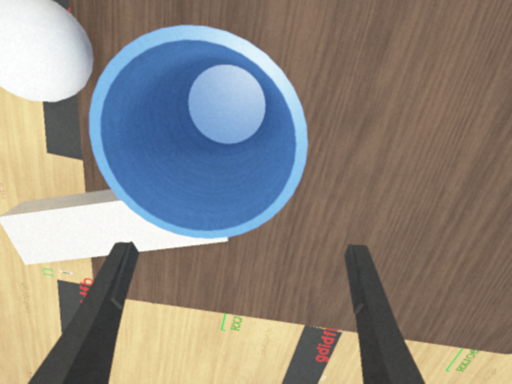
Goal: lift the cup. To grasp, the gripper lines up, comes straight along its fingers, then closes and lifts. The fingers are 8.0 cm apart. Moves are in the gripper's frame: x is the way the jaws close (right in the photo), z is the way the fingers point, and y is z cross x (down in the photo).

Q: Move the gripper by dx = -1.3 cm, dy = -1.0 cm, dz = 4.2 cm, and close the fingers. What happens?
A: It's held firmly, and lifts cleanly.

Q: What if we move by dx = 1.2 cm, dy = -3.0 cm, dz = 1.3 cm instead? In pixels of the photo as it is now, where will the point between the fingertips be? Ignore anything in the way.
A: (274, 169)

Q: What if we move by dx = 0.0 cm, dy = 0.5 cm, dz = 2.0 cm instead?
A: (243, 212)
